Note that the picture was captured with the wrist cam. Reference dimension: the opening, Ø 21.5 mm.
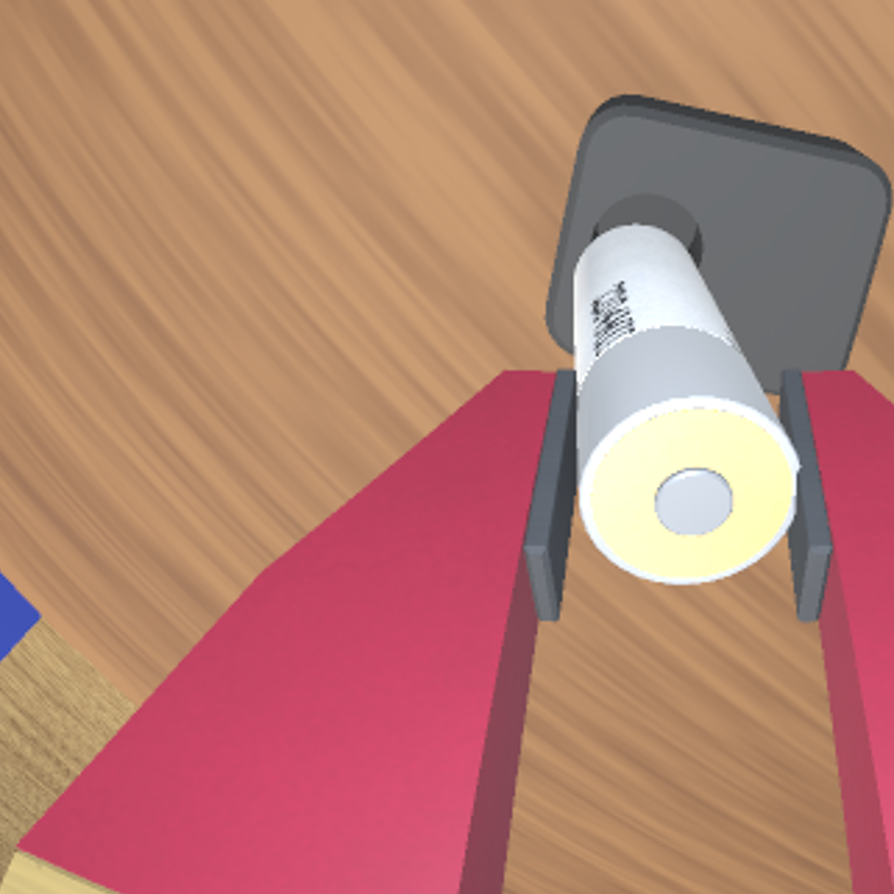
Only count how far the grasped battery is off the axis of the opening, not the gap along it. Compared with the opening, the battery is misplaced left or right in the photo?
Left
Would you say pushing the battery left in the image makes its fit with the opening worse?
Yes
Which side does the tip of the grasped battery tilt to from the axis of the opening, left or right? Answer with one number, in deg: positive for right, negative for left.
-5
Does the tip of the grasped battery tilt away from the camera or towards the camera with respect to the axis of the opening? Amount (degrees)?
away, 1 degree
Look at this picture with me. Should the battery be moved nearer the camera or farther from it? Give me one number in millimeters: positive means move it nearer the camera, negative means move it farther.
+1 mm
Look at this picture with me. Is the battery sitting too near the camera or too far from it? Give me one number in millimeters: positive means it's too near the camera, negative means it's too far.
-1 mm
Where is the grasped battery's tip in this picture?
(635, 284)
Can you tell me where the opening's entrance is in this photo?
(646, 248)
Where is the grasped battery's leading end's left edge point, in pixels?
(573, 284)
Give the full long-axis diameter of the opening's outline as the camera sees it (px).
112 px
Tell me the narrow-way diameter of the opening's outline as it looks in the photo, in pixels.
107 px
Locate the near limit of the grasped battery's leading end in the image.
(635, 224)
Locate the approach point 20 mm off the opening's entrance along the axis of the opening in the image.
(647, 280)
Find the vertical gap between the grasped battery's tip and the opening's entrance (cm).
1.9 cm
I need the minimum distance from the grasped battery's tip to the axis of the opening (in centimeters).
0.2 cm
